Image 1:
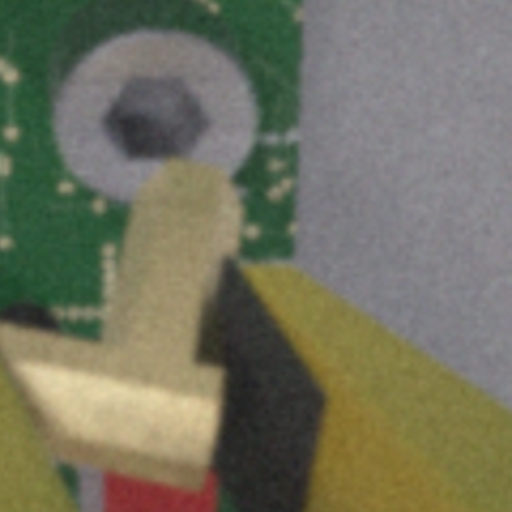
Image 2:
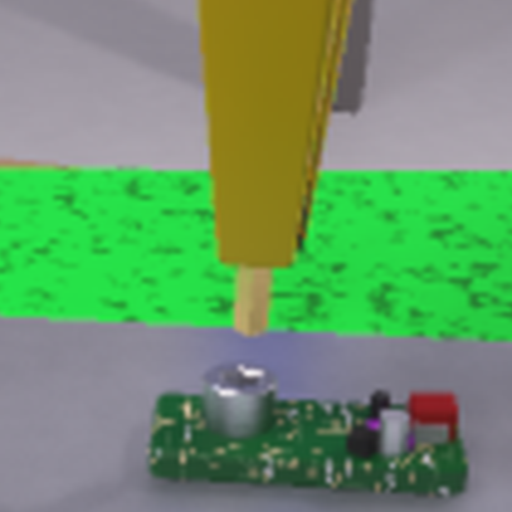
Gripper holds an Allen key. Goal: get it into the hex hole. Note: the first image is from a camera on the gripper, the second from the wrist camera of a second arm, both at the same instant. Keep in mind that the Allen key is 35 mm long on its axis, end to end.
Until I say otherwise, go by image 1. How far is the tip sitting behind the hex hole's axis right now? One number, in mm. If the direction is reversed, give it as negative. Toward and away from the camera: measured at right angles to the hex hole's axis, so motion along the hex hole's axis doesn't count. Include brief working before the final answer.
Image 1: tip at [189, 198], hex hole at [155, 122]
Image 2: tip at [250, 327], hex hole at [240, 377]
Let g be the gap along the axis, d the offset away from image 1's camera, and s the offset to the right in image 1
s ≈ 1.2 mm
In image 1 it looks 6.3 mm out along the axis: 0.44 g + 0.9 d - 0.01 s = 6.3
In image 2 it looks 10.7 mm out along the axis: 0.91 g + 0.1 d + 0.41 s = 10.7
Solving: g = 11.0 mm, d = 1.6 mm
So: 1.6

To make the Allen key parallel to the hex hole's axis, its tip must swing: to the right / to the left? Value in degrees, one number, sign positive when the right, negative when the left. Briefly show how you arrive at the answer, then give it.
Tip at [189, 198]
30 mm back along its center line: [150, 406]
If it were straight, that would be at [242, 410]
The difference has a component of 88.8 px to the left
At about 15.98 px/mm, that's 88.8 / 15.98 = 5.6 mm
Its back end leans asin(5.6 / 30) = 11° that way, so its tip points to the right
So: -11

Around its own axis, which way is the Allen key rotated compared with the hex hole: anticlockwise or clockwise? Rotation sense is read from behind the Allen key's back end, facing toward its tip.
clockwise
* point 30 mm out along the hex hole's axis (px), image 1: [197, 306]
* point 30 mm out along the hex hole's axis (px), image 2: [250, 244]
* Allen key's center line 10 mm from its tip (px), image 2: [254, 287]
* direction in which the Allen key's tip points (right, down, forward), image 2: [0.00, 0.74, 0.67]
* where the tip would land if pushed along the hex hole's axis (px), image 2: [247, 374]
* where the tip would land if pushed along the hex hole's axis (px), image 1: [174, 136]

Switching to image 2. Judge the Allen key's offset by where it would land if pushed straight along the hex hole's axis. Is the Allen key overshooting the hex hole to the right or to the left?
right

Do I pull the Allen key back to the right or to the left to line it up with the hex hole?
left
